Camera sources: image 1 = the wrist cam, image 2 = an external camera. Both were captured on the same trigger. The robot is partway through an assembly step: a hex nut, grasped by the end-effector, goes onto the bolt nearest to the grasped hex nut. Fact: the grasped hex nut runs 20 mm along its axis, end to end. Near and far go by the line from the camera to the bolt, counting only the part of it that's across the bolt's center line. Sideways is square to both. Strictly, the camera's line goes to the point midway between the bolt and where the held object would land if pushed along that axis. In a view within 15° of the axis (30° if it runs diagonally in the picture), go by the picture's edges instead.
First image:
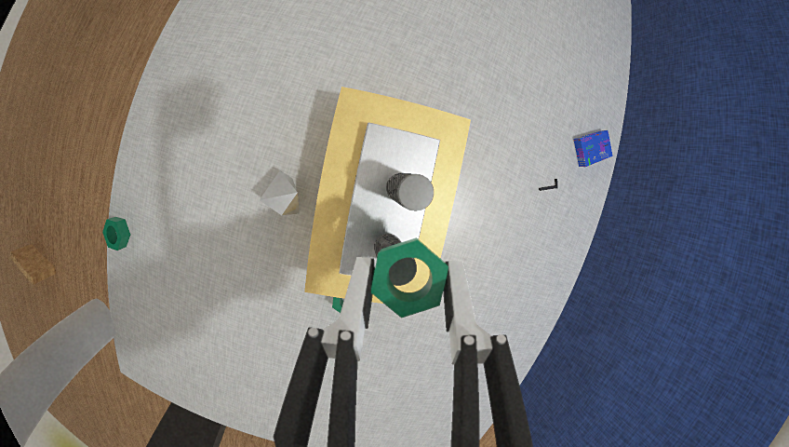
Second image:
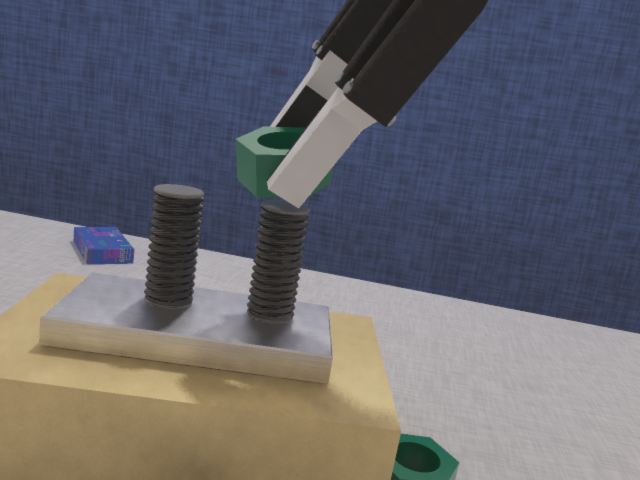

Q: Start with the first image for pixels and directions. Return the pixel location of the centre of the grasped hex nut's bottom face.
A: (409, 272)

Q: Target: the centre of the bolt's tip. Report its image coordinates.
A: (399, 269)

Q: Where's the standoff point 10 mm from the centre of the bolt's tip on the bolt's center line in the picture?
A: (402, 275)

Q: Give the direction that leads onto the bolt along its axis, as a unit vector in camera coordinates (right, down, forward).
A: [-0.20, -0.17, 0.97]

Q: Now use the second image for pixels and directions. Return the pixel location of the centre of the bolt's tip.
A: (285, 205)

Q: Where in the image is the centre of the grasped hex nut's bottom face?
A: (284, 181)

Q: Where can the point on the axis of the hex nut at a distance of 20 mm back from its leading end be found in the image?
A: (284, 141)

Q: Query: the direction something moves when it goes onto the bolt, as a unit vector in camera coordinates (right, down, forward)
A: [-0.16, 0.96, 0.25]

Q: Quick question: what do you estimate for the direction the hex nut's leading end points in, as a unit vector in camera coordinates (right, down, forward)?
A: [-0.03, 0.88, 0.48]

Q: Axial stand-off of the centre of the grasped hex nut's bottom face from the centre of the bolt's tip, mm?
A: 10.5 mm

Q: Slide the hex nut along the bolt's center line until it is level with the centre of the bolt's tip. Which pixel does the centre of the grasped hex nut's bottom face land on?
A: (281, 203)

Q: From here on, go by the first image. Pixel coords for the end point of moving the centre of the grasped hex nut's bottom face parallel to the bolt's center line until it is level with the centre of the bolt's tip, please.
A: (405, 267)

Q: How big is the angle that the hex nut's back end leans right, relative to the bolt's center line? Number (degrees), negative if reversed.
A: -6

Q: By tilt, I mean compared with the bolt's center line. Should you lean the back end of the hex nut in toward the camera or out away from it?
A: away

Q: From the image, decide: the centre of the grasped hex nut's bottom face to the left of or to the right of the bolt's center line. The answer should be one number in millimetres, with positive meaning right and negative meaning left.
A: 4.2

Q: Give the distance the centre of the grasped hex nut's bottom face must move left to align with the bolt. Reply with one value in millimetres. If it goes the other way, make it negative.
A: 4.2

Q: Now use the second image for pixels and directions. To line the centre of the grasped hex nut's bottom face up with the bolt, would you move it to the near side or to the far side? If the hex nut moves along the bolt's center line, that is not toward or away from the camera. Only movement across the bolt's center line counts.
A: Near side
